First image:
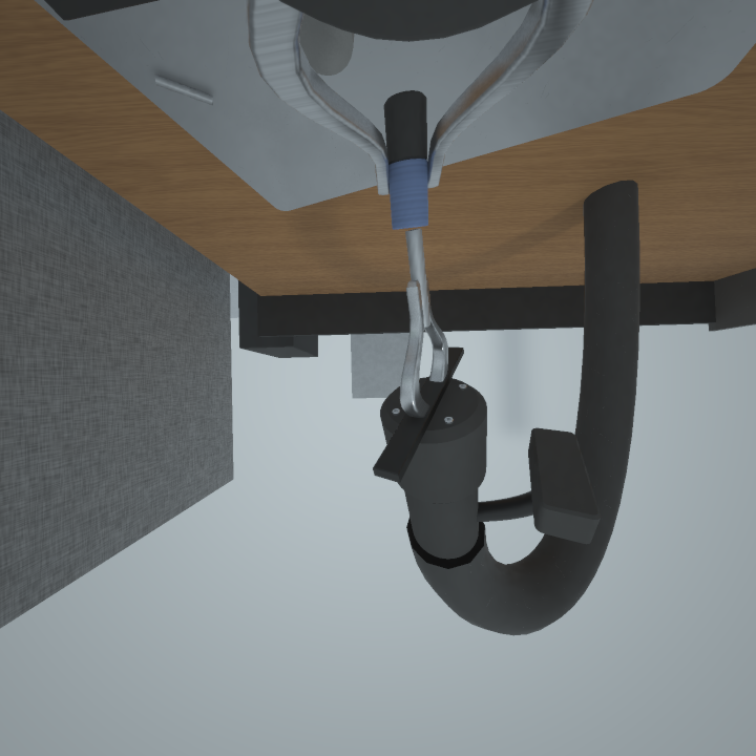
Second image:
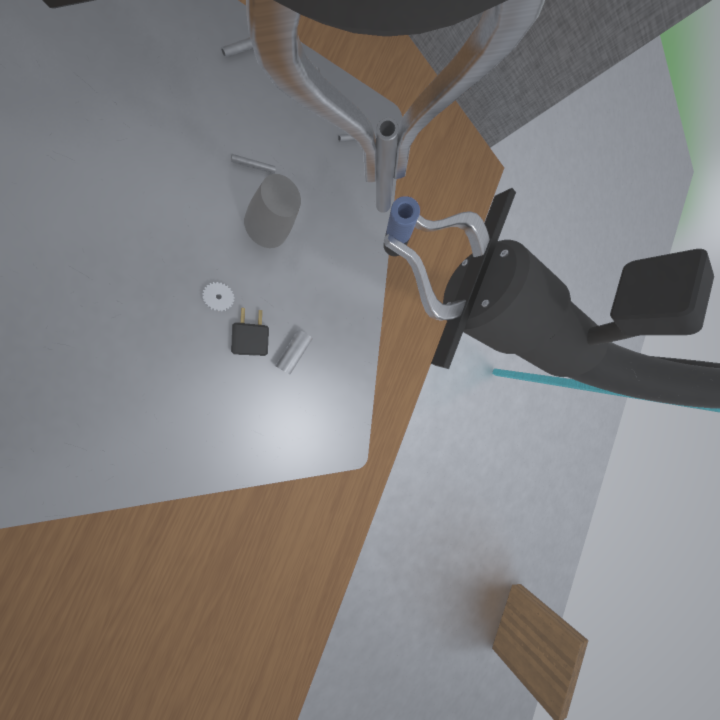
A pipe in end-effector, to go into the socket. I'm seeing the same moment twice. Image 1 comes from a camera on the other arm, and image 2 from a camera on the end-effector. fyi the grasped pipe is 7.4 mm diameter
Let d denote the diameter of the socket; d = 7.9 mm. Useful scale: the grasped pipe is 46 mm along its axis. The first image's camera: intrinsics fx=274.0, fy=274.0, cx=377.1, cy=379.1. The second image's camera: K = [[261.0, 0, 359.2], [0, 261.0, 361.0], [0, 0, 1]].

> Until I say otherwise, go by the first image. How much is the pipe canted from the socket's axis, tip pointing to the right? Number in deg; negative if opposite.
-5
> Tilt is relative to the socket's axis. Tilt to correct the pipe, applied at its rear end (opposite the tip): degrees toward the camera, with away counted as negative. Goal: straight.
3°
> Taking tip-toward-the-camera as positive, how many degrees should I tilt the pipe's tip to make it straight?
-3 degrees
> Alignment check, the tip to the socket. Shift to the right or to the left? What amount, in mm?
Left, 1.3 mm
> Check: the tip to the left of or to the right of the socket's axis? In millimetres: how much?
Right, 1.3 mm
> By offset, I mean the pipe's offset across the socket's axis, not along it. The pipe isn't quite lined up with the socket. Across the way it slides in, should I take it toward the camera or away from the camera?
toward
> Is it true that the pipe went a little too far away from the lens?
Yes
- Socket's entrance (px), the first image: (410, 227)
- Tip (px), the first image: (413, 229)
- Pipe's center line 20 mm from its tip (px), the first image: (418, 275)
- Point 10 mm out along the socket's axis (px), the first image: (411, 254)
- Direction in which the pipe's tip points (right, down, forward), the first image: [-0.19, -0.85, -0.50]
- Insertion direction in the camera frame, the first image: [-0.10, -0.88, -0.47]
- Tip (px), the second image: (383, 205)
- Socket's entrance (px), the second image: (405, 210)
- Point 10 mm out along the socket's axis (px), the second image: (409, 197)
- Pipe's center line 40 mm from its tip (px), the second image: (386, 142)
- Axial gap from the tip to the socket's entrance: 0.9 mm
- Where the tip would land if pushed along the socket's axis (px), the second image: (383, 206)
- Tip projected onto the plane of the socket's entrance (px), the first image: (413, 227)
